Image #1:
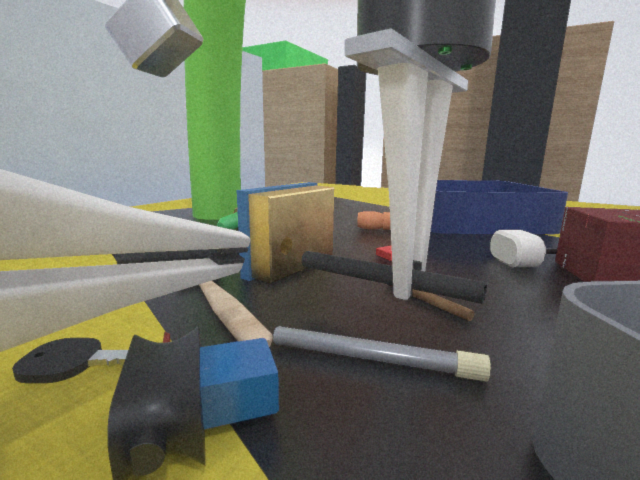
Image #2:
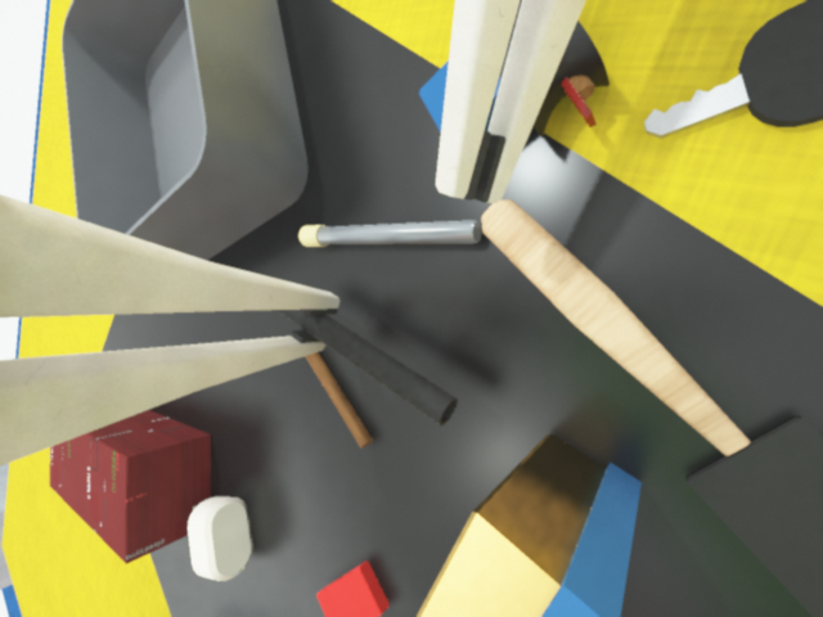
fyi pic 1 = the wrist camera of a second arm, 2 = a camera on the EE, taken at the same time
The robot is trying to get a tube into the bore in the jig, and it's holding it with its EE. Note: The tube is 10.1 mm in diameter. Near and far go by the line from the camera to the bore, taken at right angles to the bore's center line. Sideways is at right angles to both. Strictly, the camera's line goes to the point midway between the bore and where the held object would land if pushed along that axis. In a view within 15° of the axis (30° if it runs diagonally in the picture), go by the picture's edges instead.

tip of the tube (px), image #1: [306, 258]
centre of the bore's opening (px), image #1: [286, 245]
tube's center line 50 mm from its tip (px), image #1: [381, 273]
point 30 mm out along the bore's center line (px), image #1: [322, 254]
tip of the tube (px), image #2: [448, 411]
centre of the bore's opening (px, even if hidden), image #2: [503, 497]
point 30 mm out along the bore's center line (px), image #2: [424, 433]
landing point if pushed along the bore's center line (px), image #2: [521, 465]
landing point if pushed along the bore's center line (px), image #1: [275, 251]
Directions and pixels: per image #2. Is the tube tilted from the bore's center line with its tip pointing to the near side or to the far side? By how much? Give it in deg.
far side, 1 degree
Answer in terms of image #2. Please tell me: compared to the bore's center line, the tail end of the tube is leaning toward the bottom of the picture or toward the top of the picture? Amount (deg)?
down, 2 degrees
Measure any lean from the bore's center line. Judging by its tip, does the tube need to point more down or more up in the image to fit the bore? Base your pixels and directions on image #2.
down
